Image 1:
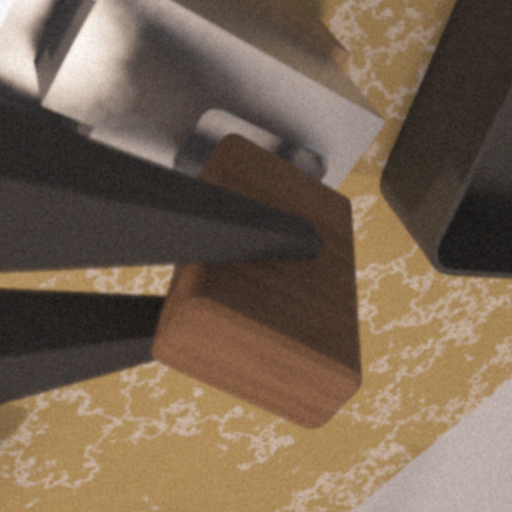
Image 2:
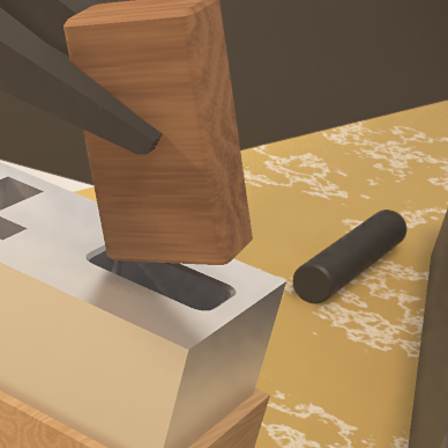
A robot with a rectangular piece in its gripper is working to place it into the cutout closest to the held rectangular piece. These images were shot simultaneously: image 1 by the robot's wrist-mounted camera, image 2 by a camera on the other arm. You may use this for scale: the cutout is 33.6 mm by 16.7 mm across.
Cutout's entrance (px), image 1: (254, 166)
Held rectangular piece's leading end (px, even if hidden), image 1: (276, 190)
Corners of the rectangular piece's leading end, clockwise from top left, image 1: (231, 132), (350, 201), (316, 243), (200, 179)
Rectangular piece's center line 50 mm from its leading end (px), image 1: (262, 337)
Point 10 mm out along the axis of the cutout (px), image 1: (267, 190)
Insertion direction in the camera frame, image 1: [-0.37, -0.63, 0.68]
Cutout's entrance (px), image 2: (160, 274)
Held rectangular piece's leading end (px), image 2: (179, 251)
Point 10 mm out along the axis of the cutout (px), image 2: (168, 237)
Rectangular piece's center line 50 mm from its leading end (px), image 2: (145, 46)
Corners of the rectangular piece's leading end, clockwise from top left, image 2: (109, 260), (136, 237), (250, 241), (226, 265)
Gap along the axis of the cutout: 0.0078 m
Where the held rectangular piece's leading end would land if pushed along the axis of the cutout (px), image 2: (172, 279)
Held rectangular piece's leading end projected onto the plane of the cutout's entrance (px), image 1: (265, 172)
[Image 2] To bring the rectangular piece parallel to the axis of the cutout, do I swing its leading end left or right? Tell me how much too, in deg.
Left, 21 degrees
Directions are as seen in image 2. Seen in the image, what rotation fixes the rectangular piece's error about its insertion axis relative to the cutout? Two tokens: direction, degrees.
clockwise 3
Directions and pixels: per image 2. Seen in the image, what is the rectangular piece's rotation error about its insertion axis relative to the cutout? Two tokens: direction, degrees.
anticlockwise 3
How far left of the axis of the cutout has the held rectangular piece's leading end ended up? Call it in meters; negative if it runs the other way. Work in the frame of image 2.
-0.0032
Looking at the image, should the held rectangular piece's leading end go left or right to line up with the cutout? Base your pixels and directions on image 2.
Left
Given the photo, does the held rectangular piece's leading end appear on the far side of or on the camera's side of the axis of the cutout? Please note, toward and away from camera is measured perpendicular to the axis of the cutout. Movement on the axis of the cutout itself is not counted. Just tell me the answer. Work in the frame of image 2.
Camera's side
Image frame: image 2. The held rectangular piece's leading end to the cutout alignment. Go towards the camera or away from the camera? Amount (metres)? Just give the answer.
Away, 0.0015 m
